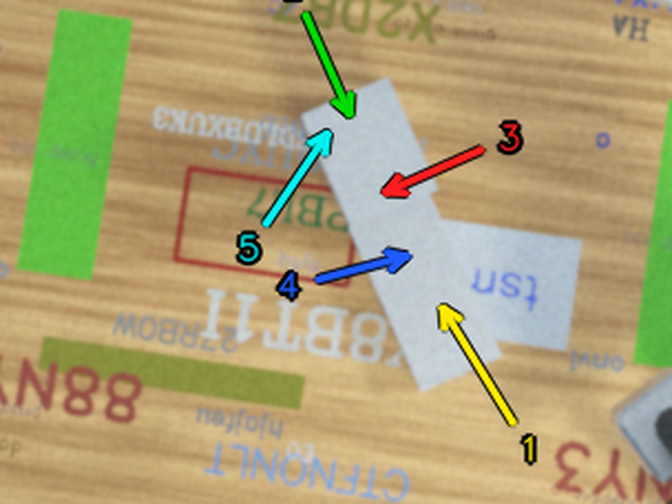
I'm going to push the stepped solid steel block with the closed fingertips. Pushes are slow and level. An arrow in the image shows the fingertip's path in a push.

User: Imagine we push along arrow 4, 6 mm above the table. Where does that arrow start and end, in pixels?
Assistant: From [318, 279] to [406, 256]

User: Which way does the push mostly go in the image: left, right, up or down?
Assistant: right

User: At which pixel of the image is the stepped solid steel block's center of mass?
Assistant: [382, 193]

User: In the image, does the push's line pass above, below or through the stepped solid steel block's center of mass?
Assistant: Below it

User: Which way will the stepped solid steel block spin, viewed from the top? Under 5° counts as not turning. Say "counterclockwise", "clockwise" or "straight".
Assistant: counterclockwise
